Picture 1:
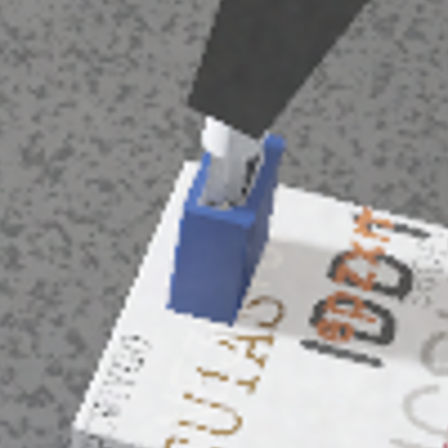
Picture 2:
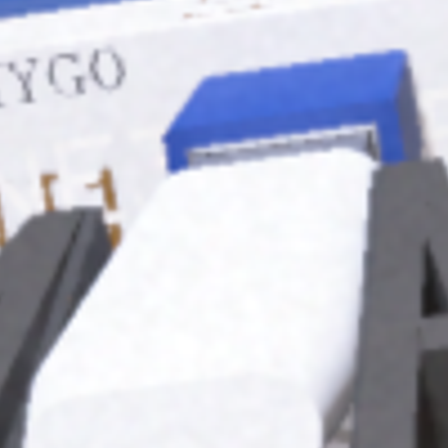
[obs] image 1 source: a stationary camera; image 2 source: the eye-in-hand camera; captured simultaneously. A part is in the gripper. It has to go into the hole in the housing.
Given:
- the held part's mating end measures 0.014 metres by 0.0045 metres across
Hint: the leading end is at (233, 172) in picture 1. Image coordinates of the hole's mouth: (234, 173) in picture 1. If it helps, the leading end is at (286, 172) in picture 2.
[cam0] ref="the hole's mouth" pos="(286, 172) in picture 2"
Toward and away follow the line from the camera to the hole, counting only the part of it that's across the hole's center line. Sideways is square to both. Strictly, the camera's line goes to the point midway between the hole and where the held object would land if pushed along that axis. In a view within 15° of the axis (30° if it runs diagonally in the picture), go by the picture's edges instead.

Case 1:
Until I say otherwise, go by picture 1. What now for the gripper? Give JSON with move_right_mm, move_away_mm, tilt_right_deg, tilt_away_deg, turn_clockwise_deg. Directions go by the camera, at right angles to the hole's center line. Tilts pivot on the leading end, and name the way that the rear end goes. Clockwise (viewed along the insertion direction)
{"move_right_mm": 0.0, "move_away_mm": 0.0, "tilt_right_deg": 0, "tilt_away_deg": 0, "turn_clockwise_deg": 0}
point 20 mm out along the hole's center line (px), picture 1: (254, 54)
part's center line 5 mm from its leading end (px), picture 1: (238, 143)
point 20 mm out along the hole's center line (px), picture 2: (250, 258)
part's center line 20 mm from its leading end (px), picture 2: (249, 259)
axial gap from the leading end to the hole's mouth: 0 mm
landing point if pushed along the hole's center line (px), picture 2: (286, 171)
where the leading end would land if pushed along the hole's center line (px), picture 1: (233, 173)
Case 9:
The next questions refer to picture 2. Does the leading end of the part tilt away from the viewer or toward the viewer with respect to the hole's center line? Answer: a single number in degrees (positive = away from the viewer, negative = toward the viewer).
0.0
